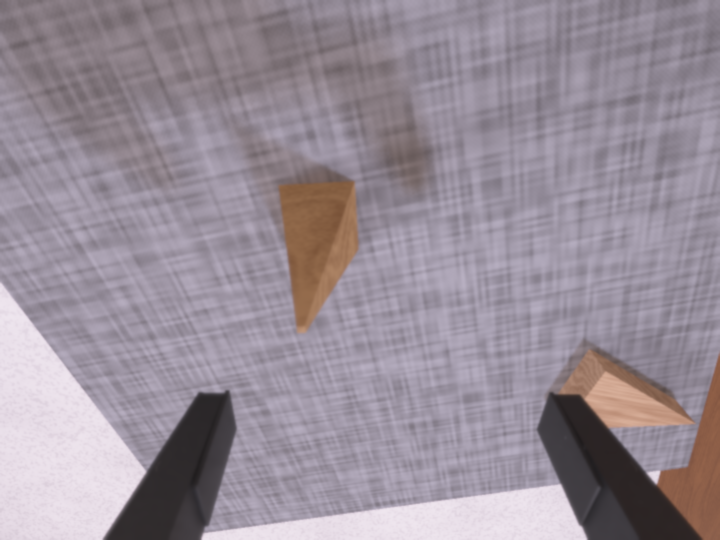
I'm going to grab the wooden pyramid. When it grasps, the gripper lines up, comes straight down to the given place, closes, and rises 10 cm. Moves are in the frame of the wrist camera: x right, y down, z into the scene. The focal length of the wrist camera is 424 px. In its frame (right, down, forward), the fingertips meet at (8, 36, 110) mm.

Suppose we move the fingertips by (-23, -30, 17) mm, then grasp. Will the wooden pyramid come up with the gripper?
Yes

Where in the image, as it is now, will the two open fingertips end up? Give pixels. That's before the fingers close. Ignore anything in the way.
(172, 289) and (439, 291)
